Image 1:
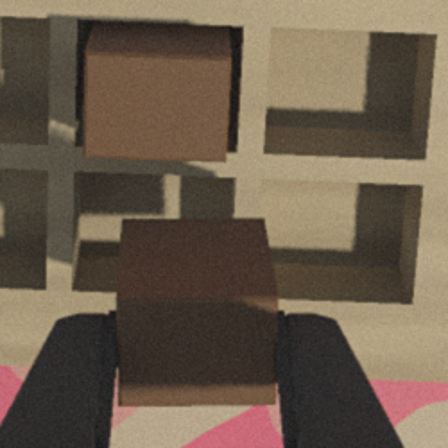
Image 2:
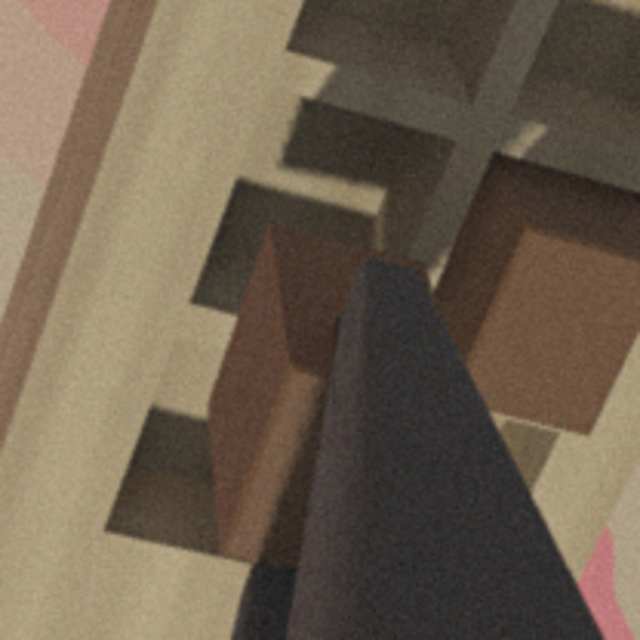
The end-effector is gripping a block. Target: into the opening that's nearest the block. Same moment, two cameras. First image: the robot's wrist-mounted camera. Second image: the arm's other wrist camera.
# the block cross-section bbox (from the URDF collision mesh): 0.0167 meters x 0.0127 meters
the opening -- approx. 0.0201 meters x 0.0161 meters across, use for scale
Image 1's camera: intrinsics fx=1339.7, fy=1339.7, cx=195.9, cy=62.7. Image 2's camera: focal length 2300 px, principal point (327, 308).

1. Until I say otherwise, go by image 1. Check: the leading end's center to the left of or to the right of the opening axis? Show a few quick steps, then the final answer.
Leading end at (193, 266), opening at (152, 235)
Gap along the axis ≈ 9.1 mm
Pushed straight in, it lands at (193, 237)
Its miss has a component of 40.3 px right
Scale that way ≈ 7.99 px/mm
Offset = 40.3 / 7.99 = 5.0 mm
Answer: Right
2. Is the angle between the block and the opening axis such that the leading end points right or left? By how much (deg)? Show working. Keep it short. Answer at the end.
Leading end at (193, 266)
20 mm back along its center line: (197, 350)
If it were straight, that would be at (192, 342)
The difference has a component of 4.7 px right
At about 9.58 px/mm, that's 4.7 / 9.58 = 0.5 mm
Its rear end leans asin(0.5 / 20) = 1° that way, so its leading end points left
Answer: 1 degree left
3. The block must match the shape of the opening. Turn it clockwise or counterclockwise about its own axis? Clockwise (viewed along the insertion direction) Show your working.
Across its leading end, its midline runs from (125, 266) to (259, 265)
Matched to the opening, that would run from (125, 264) to (259, 268)
So it's rolled about 2° counterclockwise
Answer: Clockwise
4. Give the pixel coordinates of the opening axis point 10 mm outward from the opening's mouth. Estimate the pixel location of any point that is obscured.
(150, 267)
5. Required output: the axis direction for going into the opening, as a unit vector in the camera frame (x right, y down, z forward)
[0.00, -0.25, 0.97]
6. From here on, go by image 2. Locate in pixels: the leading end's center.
(314, 331)
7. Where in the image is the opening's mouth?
(321, 222)
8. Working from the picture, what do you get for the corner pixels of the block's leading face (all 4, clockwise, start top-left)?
(272, 227), (418, 262), (354, 430), (213, 398)
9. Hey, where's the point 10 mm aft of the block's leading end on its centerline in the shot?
(326, 400)
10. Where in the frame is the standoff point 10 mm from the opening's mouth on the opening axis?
(339, 282)
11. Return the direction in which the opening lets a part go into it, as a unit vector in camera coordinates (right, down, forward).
[-0.14, -0.49, 0.86]
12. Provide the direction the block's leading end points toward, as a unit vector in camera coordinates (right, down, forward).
[-0.09, -0.50, 0.86]
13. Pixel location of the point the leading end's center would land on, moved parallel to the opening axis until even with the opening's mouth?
(299, 275)
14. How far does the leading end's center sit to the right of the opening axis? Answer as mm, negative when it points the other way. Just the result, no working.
-2.9
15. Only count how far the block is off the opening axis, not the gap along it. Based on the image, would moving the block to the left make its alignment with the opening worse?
Yes
